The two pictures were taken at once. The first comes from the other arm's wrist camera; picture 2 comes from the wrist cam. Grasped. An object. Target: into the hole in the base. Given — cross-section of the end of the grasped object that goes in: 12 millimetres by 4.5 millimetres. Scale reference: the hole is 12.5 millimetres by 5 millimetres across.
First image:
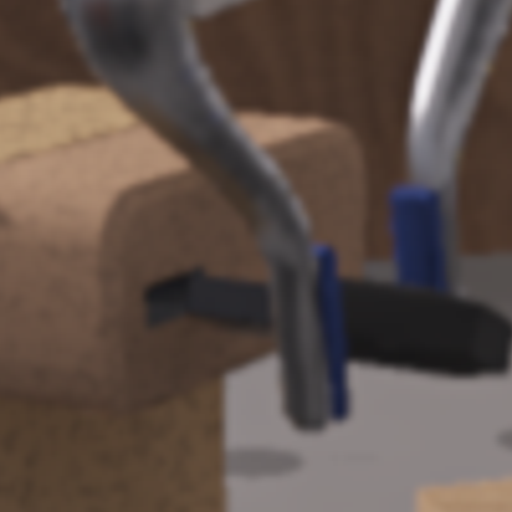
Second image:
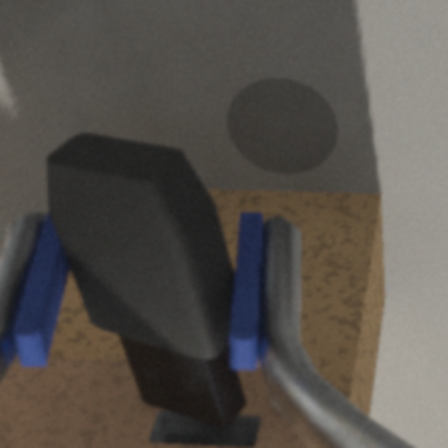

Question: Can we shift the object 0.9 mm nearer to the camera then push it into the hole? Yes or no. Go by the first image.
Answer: No. Tilt the object's back end 6 deg nearer to the camera, pivoting on its tip. Roll it 23 deg anticlockwise, as seen from its back end. Then make that move, and slide it straight in.
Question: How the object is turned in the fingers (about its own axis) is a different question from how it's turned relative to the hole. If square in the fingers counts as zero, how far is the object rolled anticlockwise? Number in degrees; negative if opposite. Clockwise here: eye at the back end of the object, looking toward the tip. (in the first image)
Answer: -31
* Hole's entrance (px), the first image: (175,297)
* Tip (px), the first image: (207,302)
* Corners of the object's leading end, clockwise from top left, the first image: (190,272), (231,292), (224,332), (182,313)
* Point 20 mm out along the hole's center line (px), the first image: (335,318)
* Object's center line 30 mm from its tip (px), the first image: (467,337)
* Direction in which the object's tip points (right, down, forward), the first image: [-0.91, -0.14, 0.38]
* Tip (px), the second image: (194,404)
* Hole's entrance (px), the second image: (205,429)
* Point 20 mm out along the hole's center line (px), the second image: (180,297)
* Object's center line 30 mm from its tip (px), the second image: (122,183)
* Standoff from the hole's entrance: 3.7 mm
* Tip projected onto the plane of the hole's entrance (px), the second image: (199,426)
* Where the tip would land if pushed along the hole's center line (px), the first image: (179,299)
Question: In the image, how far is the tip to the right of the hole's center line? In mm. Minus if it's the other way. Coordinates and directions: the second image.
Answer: -0.6
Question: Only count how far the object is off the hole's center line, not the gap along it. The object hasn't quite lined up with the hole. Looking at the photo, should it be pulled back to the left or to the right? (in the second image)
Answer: It should be pulled back to the right.
